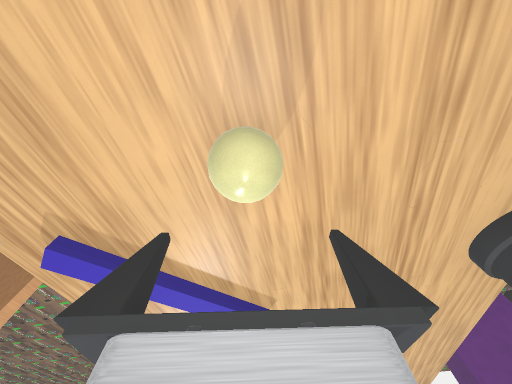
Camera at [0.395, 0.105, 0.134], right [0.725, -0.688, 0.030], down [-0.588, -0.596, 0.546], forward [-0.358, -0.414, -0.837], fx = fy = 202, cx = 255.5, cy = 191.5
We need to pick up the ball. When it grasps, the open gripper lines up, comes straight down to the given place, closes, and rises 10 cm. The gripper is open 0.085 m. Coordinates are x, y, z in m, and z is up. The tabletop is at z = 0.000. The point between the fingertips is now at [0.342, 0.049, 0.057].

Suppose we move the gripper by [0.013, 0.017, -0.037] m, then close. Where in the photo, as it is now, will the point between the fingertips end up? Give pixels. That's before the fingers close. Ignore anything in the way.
[246, 166]

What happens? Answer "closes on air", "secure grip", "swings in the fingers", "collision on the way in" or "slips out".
secure grip

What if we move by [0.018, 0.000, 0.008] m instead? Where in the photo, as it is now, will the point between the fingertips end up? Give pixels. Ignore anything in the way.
[279, 226]

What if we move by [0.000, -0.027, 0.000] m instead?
[283, 258]
